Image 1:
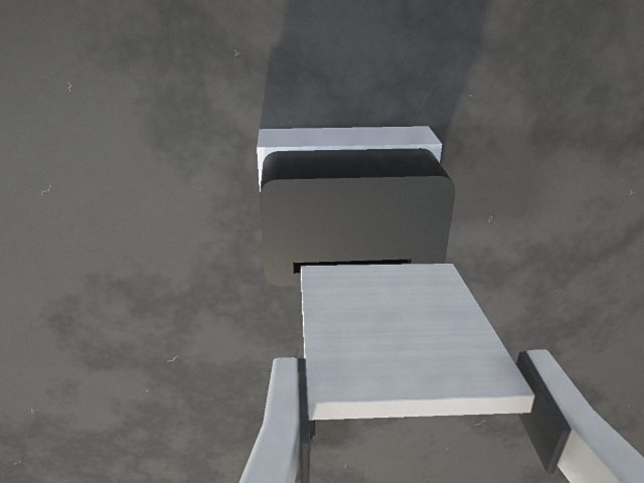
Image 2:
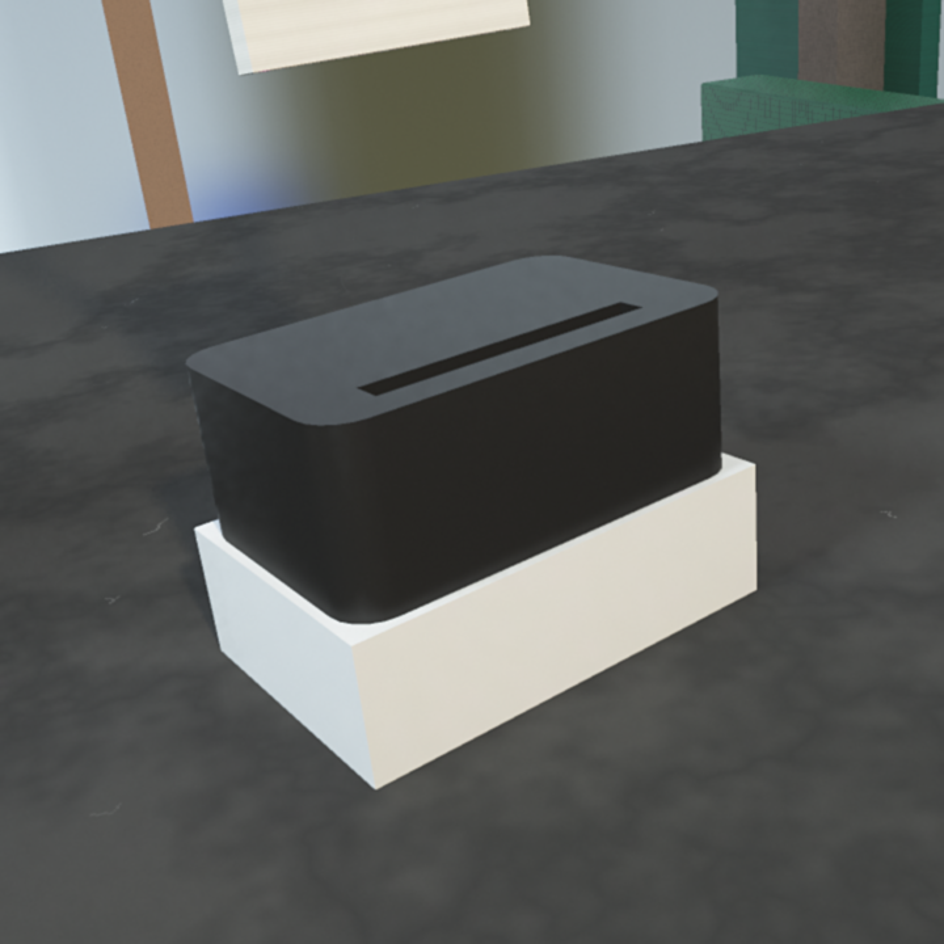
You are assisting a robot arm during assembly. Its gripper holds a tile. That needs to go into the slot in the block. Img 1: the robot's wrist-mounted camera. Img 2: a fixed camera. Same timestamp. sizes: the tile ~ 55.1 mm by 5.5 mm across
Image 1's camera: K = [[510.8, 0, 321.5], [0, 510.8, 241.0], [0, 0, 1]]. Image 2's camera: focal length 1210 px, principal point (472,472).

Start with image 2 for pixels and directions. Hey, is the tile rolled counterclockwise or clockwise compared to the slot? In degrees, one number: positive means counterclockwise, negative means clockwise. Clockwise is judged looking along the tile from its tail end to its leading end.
-1
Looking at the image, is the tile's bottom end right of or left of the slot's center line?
left
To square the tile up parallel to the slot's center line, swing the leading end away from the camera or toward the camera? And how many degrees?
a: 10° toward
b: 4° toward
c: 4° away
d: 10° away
c
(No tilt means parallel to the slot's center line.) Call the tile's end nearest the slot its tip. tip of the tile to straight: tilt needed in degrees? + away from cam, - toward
+4°
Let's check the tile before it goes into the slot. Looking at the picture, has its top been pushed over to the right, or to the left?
Left
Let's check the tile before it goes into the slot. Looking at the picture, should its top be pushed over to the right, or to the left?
Right
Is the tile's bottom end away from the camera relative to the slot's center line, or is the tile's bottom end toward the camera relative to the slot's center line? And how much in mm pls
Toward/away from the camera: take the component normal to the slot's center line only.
25.2 mm away
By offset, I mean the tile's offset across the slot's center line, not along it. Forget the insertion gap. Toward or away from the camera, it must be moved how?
Toward the camera
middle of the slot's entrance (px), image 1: (352,266)
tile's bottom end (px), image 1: (376,271)
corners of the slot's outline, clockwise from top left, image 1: (293,262), (411,258), (410,269), (293,273)
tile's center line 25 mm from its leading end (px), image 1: (389,308)
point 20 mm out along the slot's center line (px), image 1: (357,291)
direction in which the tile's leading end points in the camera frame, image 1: [-0.06, -0.43, 0.90]
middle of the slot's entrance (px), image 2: (508,345)
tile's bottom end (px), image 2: (392,49)
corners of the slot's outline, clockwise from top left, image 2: (355,387), (620,301), (643,307), (376,396)
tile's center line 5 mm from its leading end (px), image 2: (387,18)
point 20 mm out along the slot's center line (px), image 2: (496,226)
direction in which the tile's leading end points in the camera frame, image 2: [0.17, 0.93, 0.33]
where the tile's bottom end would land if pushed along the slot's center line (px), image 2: (425,312)
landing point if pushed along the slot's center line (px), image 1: (360,212)
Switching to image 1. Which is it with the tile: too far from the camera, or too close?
Too close to the camera, 27.2 mm.
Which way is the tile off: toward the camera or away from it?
Toward the camera, 27.2 mm.
